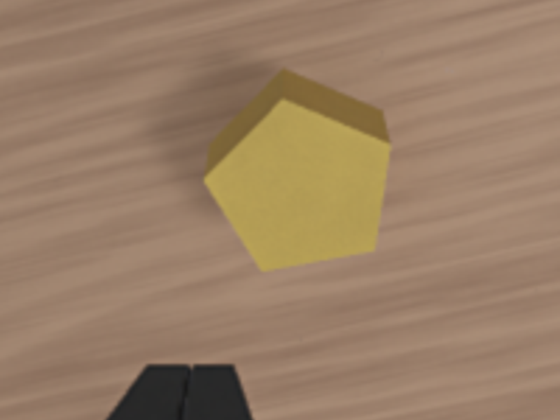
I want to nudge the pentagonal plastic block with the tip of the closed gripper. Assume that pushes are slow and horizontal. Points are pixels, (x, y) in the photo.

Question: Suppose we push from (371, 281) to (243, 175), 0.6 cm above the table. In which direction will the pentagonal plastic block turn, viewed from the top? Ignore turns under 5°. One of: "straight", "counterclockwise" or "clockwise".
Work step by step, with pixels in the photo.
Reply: In the photo, it goes mostly left.
The center of mass is at (302, 171). Projected to the push's height, it's at (301, 163).
The push's line passes below the center of mass.
Pushing left, below the center of mass, turns it clockwise.
Answer: clockwise
